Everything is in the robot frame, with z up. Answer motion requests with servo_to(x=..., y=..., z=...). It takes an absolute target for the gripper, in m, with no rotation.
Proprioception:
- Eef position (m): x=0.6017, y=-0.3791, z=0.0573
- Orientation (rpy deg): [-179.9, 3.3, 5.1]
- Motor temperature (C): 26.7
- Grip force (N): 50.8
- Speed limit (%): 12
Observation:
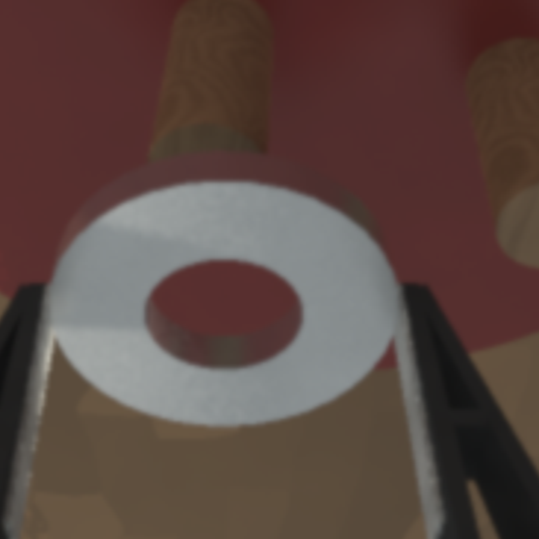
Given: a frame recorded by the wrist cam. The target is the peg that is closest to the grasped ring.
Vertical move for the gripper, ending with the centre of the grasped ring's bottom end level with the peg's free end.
servo_to(x=0.6017, y=-0.3791, z=0.0489)
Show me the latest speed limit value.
12%
